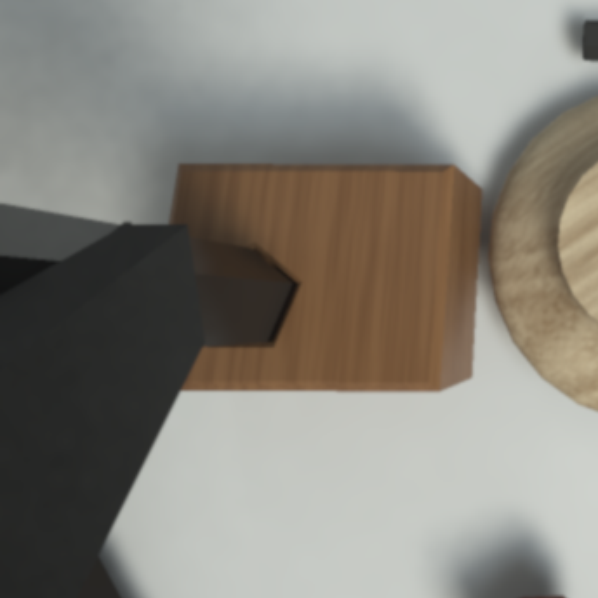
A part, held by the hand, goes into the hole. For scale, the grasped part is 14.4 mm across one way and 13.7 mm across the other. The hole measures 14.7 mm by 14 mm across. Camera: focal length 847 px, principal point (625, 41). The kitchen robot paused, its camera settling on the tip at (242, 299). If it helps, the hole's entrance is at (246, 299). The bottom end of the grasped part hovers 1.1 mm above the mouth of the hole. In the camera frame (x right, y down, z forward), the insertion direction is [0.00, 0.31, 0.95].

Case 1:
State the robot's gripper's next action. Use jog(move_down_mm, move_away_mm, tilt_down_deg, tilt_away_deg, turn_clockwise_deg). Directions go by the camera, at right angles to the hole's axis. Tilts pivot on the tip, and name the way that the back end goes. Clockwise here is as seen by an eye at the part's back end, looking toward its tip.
jog(0.0, -0.1, 0, 0, 0)
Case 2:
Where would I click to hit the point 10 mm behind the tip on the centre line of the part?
(212, 297)
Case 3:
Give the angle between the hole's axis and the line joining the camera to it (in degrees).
23.1
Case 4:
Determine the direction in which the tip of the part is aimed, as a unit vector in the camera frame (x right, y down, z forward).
[0.00, 0.31, 0.95]
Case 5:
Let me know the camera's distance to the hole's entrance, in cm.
14.7 cm
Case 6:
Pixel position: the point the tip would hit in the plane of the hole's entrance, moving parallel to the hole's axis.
(245, 299)
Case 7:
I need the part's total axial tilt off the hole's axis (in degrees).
0.1
